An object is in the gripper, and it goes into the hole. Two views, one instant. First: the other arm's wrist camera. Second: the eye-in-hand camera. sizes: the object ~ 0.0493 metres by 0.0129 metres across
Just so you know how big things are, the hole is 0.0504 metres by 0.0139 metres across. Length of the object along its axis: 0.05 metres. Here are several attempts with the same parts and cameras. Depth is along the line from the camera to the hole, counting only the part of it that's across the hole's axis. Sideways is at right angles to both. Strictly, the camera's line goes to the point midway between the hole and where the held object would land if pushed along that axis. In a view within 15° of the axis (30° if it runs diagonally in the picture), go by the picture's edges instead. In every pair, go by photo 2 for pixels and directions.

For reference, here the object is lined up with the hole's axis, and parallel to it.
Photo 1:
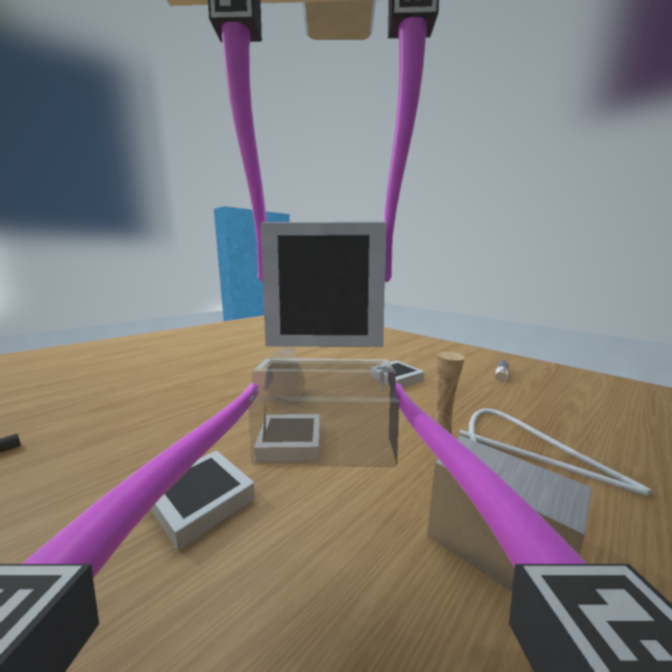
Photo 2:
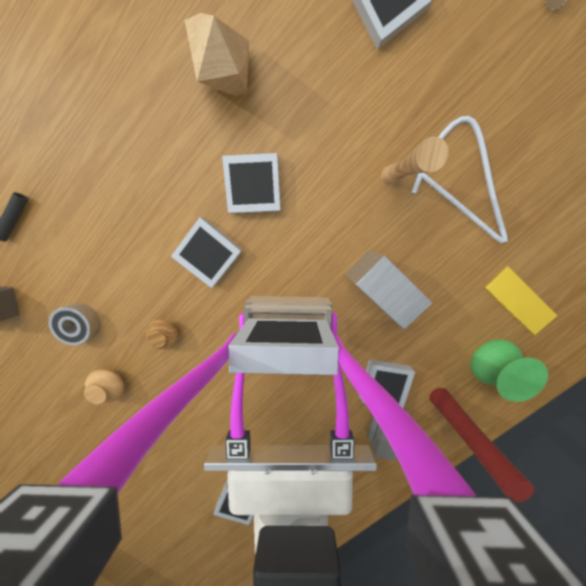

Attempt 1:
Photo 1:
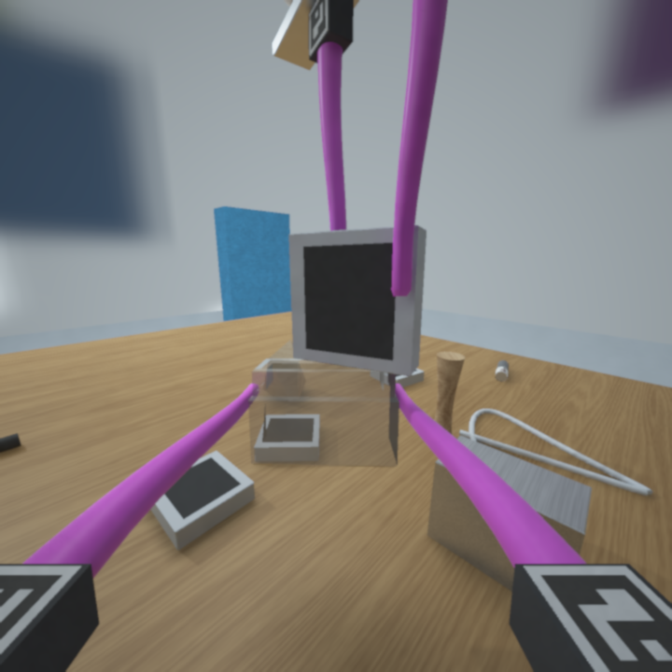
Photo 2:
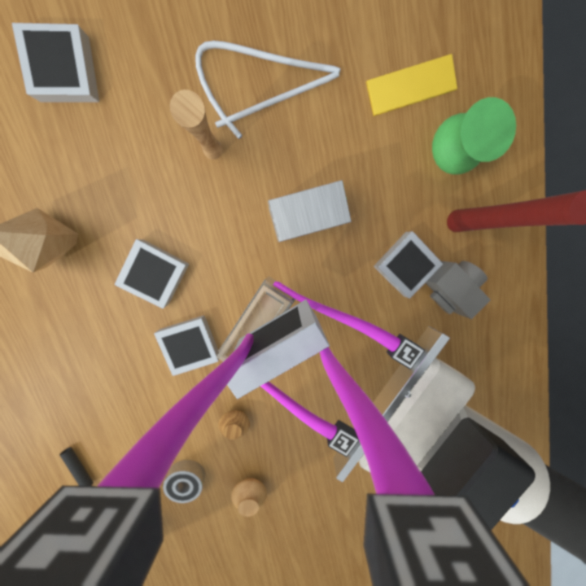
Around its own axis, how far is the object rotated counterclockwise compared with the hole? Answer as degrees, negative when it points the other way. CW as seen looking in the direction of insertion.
-25.6
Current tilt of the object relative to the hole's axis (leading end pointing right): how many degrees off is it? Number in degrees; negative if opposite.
-3.4
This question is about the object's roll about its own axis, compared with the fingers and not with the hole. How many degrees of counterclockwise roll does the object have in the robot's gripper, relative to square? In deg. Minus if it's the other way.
31.9
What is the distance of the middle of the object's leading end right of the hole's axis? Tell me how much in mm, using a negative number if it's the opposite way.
13.7
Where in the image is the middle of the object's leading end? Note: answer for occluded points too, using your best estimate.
(277,327)

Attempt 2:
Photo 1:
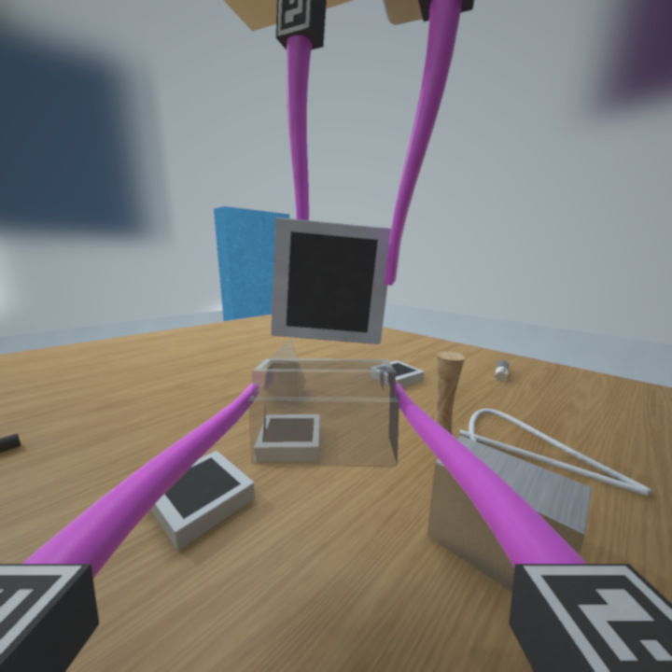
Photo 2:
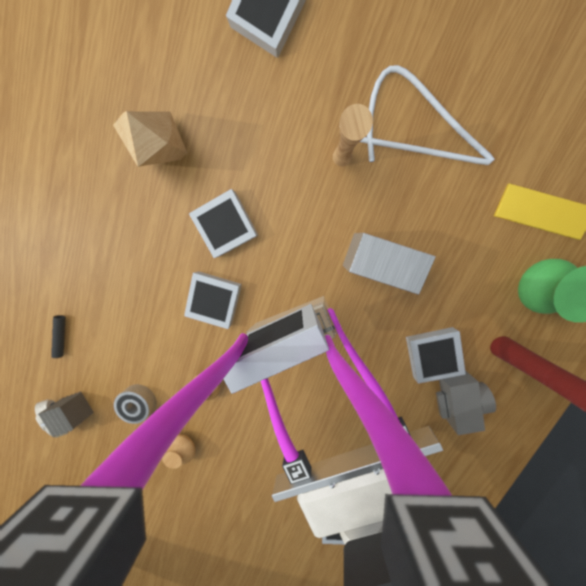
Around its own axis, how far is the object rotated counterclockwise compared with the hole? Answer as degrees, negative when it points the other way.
2.5
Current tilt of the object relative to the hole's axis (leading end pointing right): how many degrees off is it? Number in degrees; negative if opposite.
-6.2
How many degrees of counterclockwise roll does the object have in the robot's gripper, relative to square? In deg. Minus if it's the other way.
26.7
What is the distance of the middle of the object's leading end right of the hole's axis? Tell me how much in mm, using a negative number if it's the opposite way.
-7.6
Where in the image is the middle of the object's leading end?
(280,328)

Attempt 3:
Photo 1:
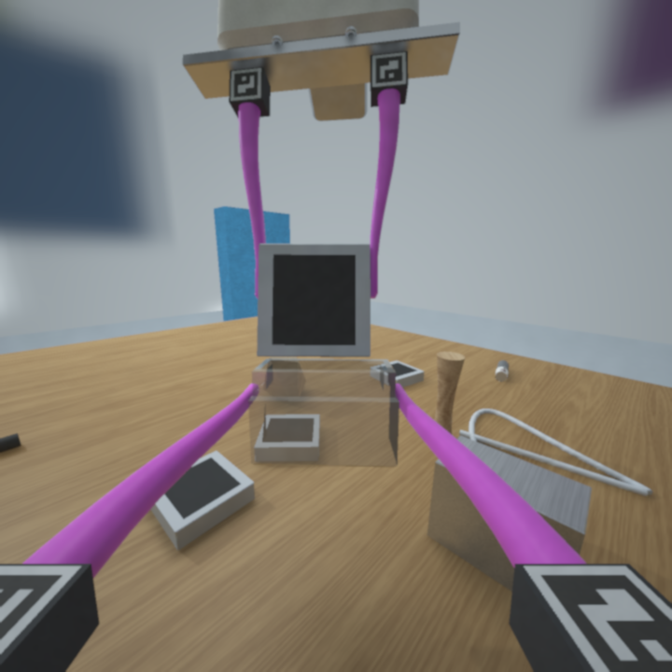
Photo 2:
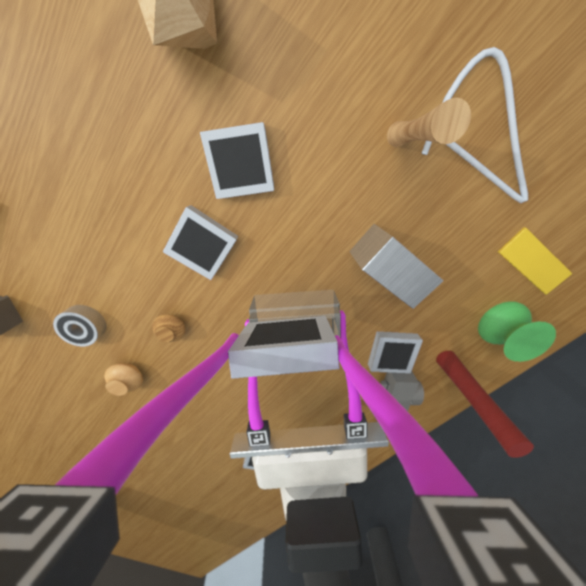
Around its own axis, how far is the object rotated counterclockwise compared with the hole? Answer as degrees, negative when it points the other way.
1.6
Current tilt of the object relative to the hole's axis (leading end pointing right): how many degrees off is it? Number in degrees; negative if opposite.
1.0
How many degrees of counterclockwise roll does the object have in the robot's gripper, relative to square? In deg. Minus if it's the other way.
6.7
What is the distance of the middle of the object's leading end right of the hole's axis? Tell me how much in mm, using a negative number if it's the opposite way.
-5.3
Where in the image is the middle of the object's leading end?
(287,328)

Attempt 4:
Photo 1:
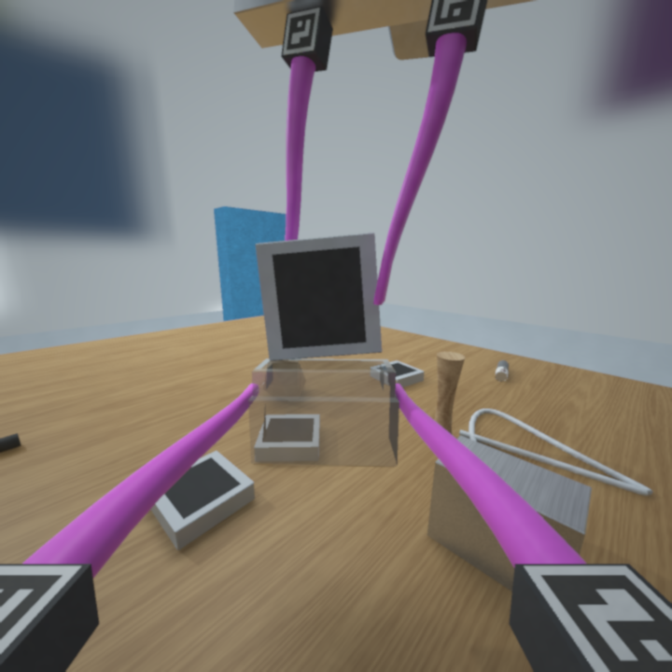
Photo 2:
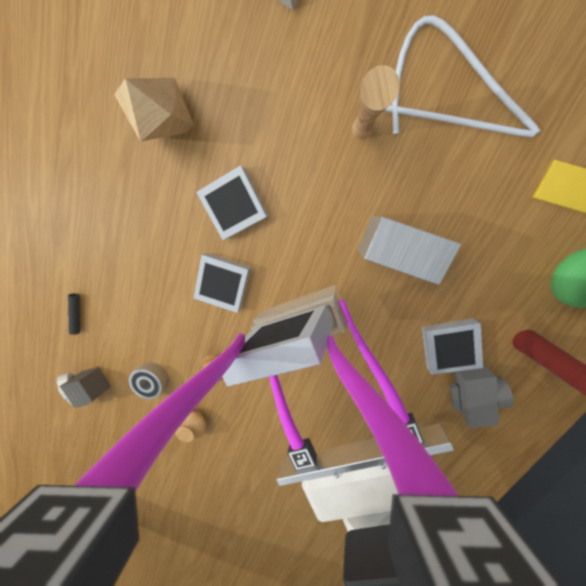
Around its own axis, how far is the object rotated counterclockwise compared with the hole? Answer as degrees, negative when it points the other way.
-0.3
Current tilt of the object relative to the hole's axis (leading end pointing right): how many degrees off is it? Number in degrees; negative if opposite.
3.2
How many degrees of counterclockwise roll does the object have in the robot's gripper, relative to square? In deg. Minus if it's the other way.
23.2
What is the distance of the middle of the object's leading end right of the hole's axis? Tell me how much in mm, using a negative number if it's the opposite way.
-3.1
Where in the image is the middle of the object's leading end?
(293,325)

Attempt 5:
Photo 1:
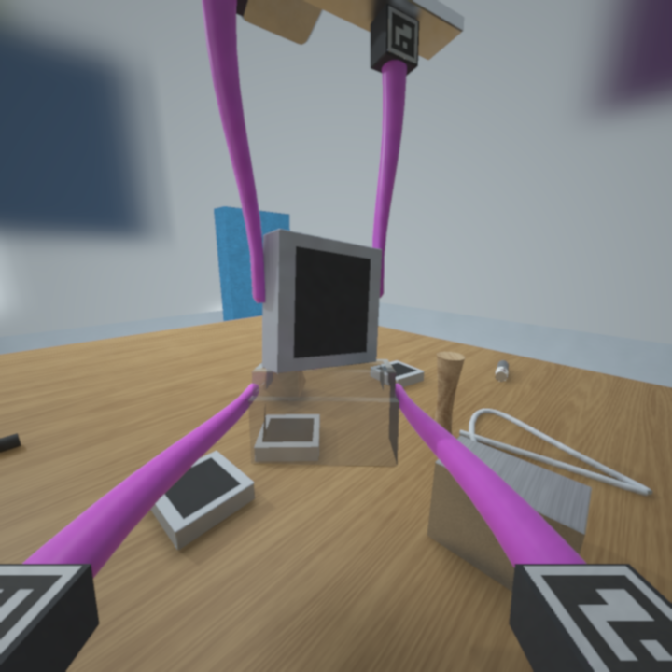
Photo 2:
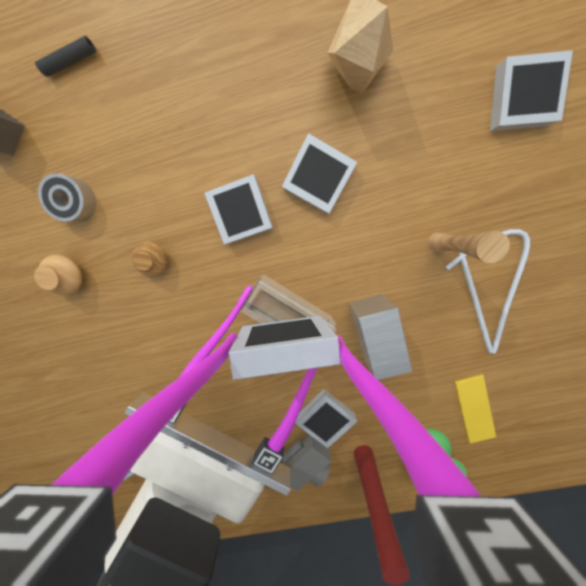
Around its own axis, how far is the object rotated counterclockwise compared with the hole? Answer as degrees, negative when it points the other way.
39.1
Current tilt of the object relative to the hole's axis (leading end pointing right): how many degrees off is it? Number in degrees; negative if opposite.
-3.1
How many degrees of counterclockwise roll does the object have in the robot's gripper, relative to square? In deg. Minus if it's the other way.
8.1
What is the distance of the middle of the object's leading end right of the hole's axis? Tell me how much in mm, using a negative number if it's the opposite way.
-3.3
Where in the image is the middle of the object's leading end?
(282,330)
